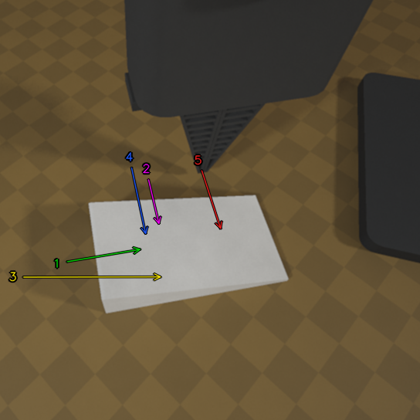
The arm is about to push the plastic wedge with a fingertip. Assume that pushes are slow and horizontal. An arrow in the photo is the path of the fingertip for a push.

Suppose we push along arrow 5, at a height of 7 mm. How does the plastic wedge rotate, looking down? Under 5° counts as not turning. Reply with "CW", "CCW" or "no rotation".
CW
